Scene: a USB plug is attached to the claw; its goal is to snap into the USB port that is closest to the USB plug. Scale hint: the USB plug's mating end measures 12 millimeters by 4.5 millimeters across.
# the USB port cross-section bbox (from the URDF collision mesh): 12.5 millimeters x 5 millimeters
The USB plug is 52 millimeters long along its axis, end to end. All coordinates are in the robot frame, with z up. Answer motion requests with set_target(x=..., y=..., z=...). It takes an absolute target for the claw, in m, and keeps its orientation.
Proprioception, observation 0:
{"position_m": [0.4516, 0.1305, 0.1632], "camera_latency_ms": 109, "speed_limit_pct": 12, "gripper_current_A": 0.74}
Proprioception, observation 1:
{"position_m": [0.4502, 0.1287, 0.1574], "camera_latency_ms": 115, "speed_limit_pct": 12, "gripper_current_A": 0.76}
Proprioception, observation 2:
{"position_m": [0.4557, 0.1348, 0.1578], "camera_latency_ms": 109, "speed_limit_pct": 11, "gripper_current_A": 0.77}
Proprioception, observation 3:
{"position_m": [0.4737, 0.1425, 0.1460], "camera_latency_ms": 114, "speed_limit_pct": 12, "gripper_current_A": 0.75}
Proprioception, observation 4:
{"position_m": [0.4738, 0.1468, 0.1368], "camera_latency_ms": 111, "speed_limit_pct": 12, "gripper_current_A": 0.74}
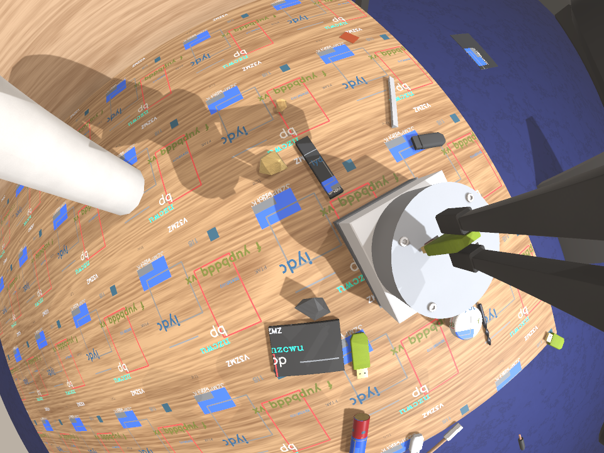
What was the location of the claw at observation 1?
[0.4502, 0.1287, 0.1574]
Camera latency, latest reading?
111 ms
